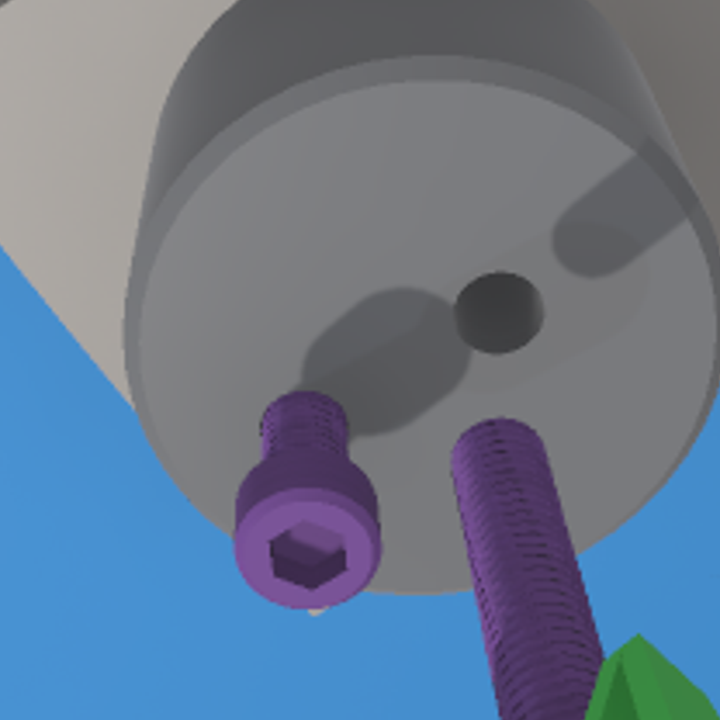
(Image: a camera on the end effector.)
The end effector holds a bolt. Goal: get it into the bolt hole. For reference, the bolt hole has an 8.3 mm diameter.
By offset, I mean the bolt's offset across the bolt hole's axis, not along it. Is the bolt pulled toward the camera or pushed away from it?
pushed

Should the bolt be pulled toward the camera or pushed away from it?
pulled

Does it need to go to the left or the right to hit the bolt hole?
right
